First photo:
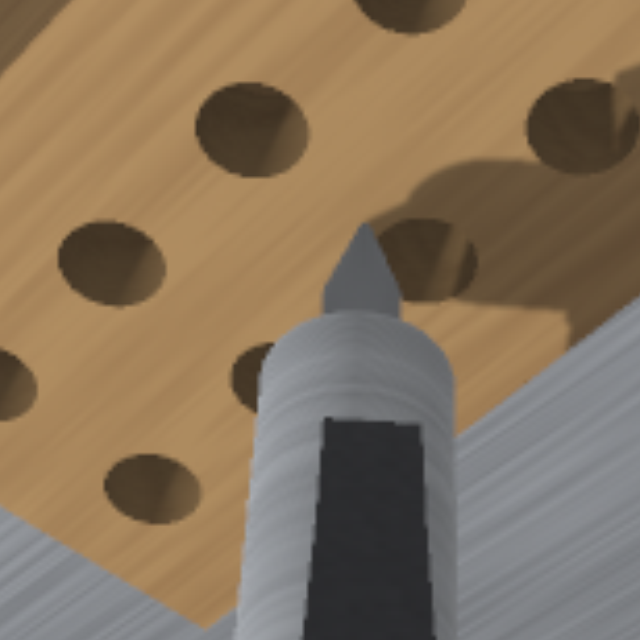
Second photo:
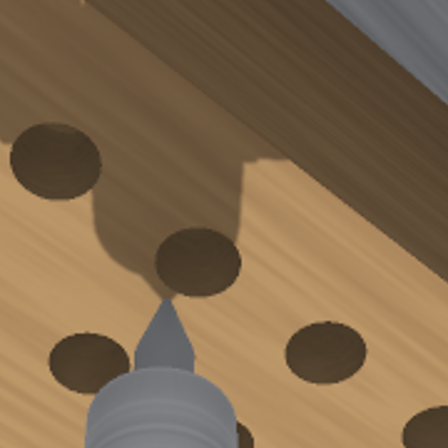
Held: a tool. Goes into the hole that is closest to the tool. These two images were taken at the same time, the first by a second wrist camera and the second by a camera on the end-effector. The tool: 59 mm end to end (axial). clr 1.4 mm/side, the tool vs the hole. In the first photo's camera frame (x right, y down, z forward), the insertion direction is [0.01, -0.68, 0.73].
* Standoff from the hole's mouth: 0.2 mm
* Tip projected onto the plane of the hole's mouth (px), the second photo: (166, 300)
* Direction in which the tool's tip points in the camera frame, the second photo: [-0.01, -0.69, 0.72]
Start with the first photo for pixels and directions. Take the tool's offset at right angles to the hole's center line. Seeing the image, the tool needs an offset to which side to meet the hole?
The right
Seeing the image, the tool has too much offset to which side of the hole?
The left
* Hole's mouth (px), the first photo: (423, 261)
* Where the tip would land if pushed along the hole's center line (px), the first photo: (364, 226)
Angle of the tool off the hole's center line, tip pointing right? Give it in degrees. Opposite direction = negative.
-2
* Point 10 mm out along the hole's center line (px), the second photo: (196, 327)
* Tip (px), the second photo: (166, 301)
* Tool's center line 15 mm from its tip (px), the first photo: (359, 350)
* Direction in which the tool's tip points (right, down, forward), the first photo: [-0.01, -0.69, 0.72]
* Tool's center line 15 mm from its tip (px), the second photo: (163, 397)
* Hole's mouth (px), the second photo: (198, 263)
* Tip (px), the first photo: (364, 227)
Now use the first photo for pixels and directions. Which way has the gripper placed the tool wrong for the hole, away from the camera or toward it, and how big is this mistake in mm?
Toward the camera, 3.0 mm.
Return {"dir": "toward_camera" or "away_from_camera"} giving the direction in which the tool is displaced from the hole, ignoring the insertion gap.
{"dir": "toward_camera"}
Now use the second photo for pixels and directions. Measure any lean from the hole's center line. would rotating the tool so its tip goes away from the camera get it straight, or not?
no
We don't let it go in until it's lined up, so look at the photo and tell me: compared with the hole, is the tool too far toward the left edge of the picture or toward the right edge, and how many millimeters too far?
Toward the left edge, 3.0 mm
